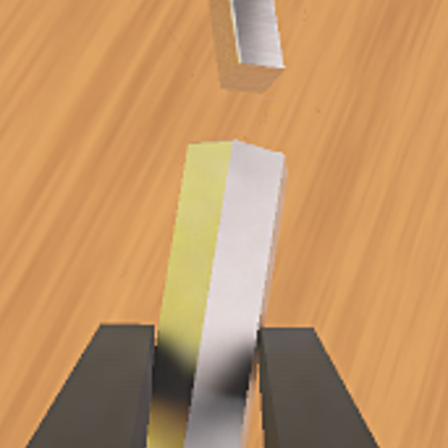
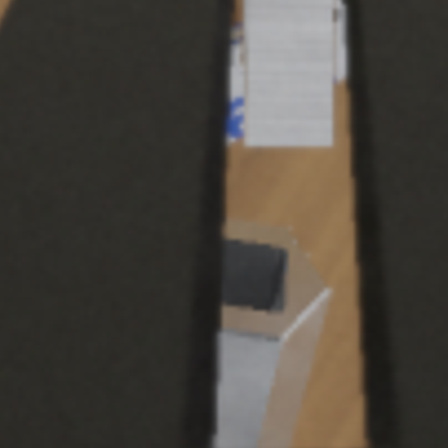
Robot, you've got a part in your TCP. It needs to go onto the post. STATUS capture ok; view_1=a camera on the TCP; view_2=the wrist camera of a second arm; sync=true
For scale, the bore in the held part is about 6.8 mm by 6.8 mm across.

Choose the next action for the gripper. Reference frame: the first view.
Swing the part's back end 17 deg right and 8 deg closer to the camera, pivoting on its leading end. Shift the part 2.9 mm right and 2.0 mm farther from the camera. Then guide it straight on.
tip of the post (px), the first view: (252, 78)
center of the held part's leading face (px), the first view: (239, 156)
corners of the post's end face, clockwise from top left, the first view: (239, 62), (285, 68), (263, 94), (219, 88)
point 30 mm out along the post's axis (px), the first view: (285, 302)
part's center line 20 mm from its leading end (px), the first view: (214, 316)
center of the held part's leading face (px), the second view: (240, 273)
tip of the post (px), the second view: (289, 127)
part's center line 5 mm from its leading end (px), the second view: (229, 322)
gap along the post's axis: 11.3 mm
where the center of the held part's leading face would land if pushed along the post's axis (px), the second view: (239, 129)
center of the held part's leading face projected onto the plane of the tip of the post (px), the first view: (227, 74)
